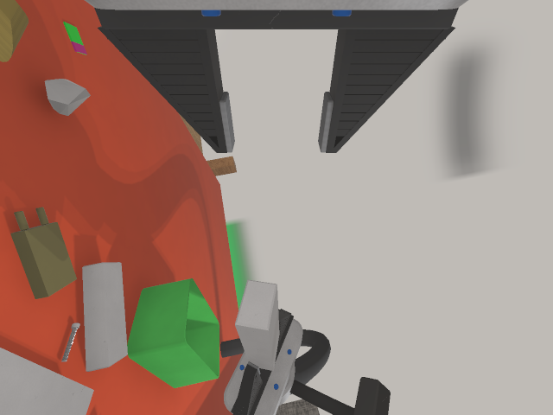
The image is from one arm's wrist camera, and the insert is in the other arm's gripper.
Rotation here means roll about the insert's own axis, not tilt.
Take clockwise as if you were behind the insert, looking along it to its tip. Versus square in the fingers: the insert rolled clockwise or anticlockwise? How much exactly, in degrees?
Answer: Clockwise, 15°
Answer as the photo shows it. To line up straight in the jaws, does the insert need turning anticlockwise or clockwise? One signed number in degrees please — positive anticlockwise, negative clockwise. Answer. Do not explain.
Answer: -15
